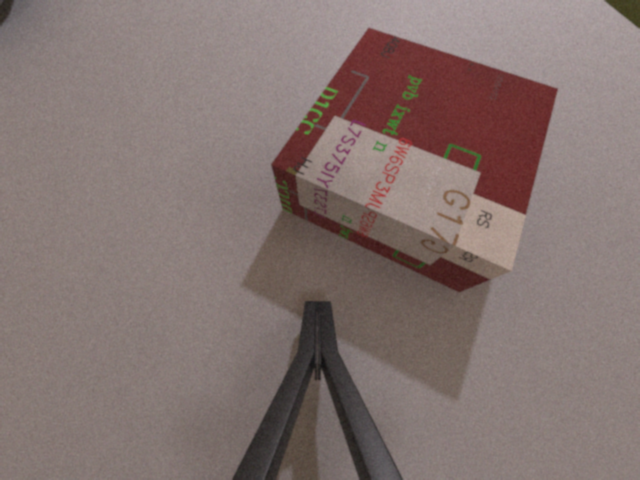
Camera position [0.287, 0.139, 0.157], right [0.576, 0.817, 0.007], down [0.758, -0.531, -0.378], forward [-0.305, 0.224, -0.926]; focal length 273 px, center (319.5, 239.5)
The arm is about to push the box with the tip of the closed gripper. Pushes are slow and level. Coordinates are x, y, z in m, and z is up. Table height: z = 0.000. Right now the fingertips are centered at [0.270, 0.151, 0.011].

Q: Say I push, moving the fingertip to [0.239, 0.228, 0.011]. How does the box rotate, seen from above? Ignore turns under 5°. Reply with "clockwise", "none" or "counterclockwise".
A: none
